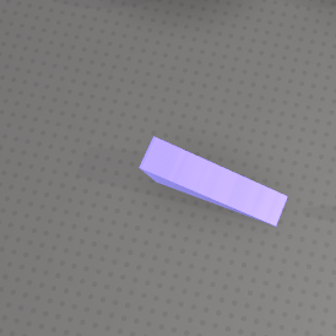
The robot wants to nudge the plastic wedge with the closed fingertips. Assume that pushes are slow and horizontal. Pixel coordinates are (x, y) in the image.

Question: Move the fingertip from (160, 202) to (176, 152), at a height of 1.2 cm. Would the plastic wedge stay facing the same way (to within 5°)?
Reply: No.
